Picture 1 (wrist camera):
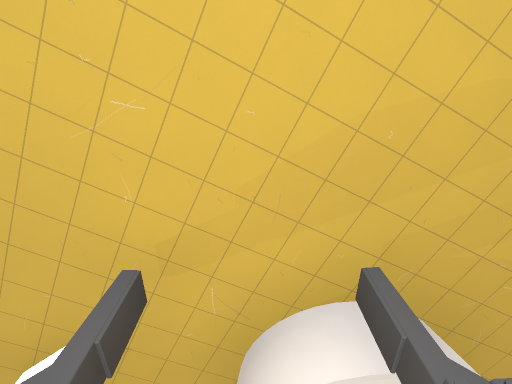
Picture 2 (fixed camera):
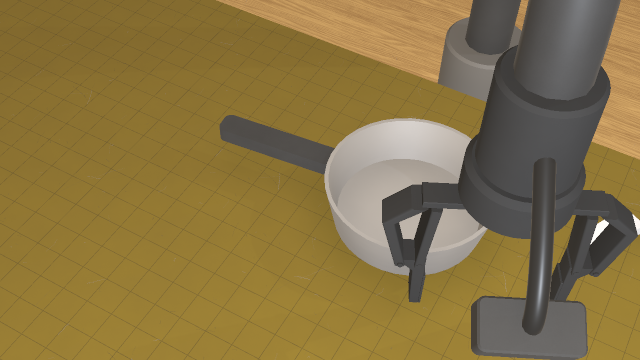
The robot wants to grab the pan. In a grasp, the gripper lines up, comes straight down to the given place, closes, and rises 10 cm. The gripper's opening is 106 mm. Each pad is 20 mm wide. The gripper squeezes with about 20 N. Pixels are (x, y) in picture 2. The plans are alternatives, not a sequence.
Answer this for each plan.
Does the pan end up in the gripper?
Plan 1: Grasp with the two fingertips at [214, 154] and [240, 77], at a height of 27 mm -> No.
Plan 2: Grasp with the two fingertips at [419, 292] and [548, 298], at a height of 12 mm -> No.
